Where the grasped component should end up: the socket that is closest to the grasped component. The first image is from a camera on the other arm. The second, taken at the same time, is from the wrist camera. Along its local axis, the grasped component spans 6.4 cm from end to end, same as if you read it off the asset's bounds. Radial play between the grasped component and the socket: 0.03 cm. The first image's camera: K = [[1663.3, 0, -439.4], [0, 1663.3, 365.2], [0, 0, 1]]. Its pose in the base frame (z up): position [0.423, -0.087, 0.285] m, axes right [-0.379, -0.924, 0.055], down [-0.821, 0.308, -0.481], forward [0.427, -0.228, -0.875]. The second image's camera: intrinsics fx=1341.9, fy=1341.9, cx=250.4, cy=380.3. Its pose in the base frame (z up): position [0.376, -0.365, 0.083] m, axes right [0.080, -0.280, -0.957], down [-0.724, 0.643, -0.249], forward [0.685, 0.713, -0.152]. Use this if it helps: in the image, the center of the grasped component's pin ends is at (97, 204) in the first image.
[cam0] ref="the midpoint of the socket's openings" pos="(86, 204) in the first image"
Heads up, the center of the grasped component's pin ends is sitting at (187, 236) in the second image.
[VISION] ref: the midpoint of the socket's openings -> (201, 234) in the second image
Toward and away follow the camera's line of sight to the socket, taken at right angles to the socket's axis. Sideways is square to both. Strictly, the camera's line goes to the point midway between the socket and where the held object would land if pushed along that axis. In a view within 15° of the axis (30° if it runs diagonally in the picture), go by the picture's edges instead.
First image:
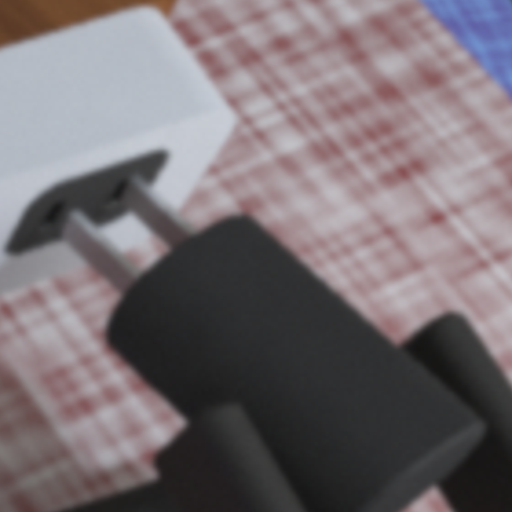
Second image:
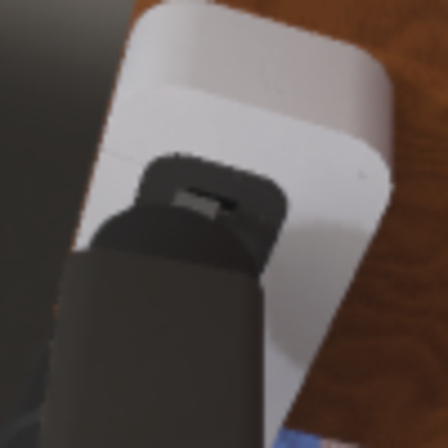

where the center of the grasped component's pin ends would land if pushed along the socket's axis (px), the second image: (189, 229)
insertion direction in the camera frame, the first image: [-0.38, -0.82, 0.43]
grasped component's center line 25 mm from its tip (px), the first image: (209, 310)

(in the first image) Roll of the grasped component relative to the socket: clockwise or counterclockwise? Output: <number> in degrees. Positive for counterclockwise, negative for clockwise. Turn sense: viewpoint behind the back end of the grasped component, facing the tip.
3
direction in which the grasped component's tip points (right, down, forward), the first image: [-0.54, -0.70, 0.47]
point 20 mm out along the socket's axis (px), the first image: (151, 303)

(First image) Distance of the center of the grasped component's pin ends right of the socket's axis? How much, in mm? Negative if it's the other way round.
1

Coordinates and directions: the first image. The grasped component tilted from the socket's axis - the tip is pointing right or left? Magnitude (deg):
12° left

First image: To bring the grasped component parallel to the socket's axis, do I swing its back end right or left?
left
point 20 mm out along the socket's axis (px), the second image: (186, 328)
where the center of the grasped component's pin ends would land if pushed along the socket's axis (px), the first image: (91, 196)
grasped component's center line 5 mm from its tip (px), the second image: (182, 253)

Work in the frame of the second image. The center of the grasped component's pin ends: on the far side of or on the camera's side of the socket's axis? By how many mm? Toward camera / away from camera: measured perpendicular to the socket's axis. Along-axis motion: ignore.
1 mm to the camera's side
